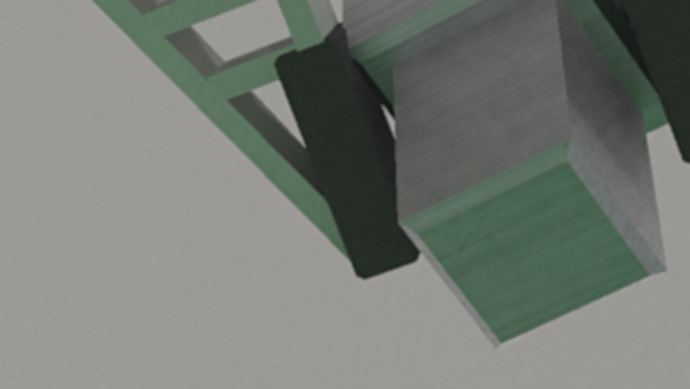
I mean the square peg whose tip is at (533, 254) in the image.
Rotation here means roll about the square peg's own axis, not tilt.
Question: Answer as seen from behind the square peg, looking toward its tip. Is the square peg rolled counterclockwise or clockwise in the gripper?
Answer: clockwise

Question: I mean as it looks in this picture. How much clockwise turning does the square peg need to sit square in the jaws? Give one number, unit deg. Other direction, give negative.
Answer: 10
